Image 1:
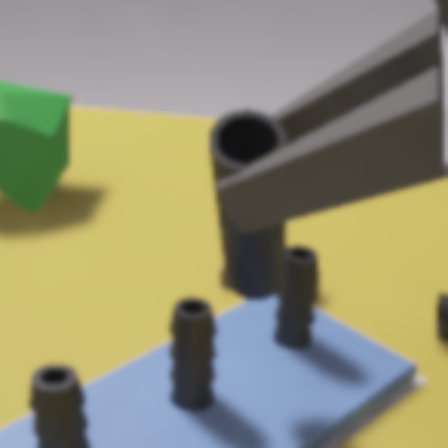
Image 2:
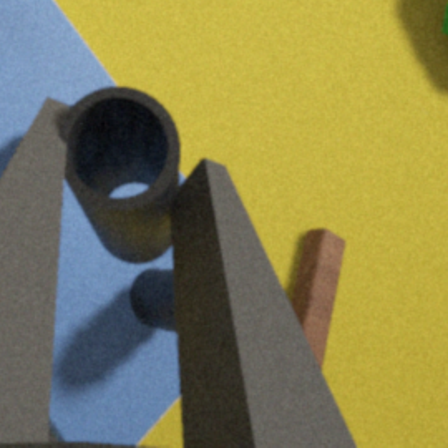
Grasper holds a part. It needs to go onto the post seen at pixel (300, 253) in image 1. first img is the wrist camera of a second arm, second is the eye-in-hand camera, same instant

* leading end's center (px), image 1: [255, 275]
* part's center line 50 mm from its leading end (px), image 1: [247, 144]
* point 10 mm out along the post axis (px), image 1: [303, 221]
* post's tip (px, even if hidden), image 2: [217, 307]
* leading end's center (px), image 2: [136, 218]
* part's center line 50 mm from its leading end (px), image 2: [118, 148]
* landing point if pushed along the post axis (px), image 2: [127, 219]
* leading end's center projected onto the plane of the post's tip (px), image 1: [255, 289]
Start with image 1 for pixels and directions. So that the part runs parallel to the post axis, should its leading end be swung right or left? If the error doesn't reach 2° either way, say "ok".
left
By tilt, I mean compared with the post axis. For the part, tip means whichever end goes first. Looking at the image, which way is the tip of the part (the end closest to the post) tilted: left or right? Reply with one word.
right
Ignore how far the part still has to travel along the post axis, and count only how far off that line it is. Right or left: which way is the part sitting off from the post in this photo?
left
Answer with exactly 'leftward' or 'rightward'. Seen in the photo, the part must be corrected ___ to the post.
rightward
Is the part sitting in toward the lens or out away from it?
in
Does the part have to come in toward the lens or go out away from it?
out
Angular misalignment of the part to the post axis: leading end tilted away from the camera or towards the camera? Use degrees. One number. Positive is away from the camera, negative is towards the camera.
+26
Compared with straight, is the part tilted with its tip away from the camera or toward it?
It's tilted with its tip away from the camera.
